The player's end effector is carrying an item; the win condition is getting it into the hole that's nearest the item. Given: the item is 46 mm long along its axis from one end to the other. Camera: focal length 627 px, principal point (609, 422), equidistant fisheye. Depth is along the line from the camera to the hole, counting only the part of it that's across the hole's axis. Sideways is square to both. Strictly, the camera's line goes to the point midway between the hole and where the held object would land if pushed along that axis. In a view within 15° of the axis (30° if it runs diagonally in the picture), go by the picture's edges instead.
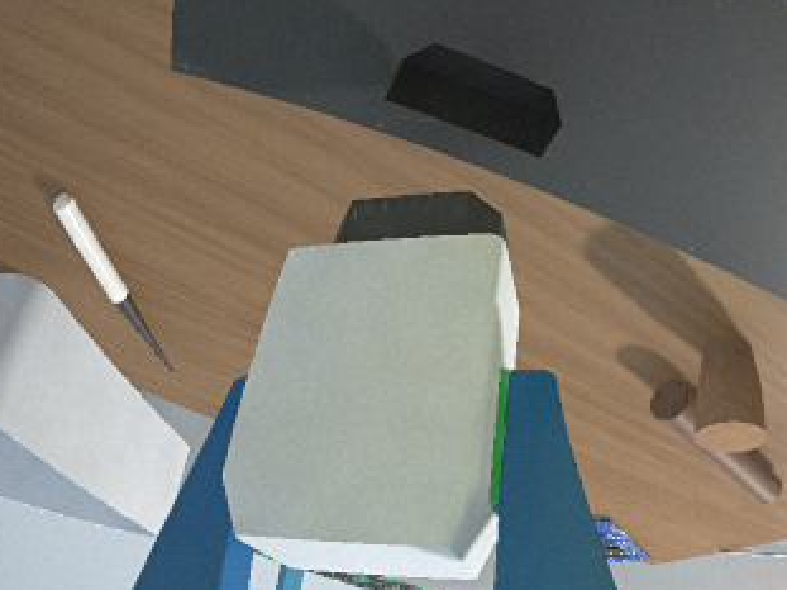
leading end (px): (420, 222)
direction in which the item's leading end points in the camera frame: [0.00, -0.90, 0.44]
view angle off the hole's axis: 37°
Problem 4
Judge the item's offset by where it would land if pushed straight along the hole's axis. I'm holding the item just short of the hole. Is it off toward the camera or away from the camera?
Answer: It's off away from the camera.
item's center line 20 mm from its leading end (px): (392, 344)
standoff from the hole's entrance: 13 mm
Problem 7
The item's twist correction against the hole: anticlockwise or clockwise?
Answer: The twist correction is clockwise.
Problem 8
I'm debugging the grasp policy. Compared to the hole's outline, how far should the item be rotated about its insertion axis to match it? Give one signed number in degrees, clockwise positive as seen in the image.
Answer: 29°
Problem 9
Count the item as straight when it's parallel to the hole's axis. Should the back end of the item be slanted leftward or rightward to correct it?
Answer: It should be slanted leftward.
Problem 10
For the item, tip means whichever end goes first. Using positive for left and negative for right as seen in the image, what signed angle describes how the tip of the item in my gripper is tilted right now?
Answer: 3°
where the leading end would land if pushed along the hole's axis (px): (440, 162)
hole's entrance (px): (478, 98)
